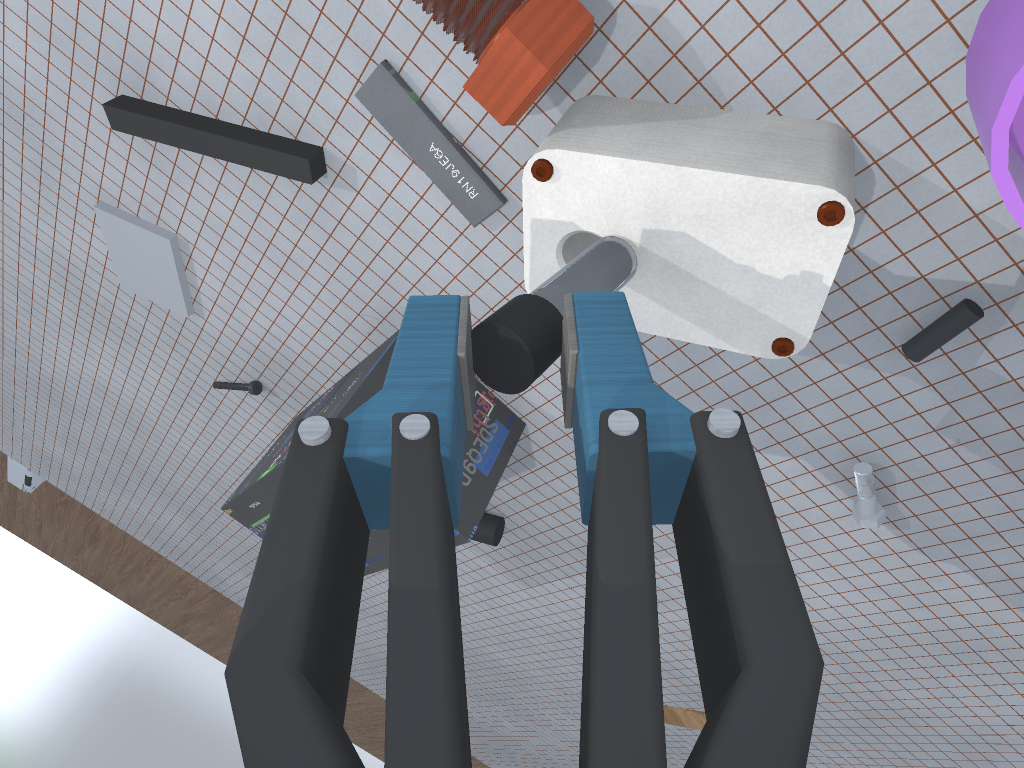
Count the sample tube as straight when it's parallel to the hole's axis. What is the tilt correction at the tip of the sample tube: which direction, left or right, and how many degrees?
Left, 13°

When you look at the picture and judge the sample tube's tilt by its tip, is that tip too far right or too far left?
The tip is too far right.

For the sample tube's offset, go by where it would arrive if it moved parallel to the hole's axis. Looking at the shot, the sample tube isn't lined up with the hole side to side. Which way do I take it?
Left

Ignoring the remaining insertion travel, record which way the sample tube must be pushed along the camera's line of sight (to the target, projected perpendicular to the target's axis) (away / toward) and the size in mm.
Away, 4.7 mm

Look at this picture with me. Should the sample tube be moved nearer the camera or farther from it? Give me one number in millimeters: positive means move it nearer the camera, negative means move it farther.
-4.7 mm

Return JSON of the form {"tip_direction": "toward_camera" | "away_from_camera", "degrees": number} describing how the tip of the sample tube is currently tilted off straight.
{"tip_direction": "away_from_camera", "degrees": 6}

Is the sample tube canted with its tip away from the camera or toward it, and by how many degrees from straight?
Tip away from the camera, 6°
